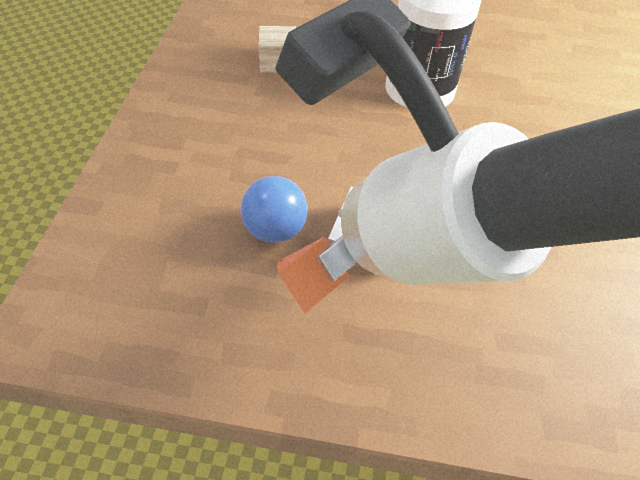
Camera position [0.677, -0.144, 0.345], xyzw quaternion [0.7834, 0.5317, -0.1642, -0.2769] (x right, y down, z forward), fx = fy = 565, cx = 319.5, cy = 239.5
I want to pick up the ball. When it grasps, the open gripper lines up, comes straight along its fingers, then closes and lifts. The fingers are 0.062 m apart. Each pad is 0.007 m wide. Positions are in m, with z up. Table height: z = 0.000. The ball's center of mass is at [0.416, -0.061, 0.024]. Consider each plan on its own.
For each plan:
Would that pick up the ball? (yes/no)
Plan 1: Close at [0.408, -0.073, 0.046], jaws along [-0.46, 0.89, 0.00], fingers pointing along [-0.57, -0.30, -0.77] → no
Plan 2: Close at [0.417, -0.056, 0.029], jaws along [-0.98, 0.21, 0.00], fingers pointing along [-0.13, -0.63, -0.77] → yes
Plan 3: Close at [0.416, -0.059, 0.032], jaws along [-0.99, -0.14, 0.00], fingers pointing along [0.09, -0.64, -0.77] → yes
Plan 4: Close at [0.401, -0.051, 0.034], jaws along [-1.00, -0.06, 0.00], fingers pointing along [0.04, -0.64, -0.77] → no
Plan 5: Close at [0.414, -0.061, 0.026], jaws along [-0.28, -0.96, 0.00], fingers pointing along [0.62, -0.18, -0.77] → yes
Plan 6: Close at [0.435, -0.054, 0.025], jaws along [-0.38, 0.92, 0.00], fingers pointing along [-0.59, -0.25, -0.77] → no
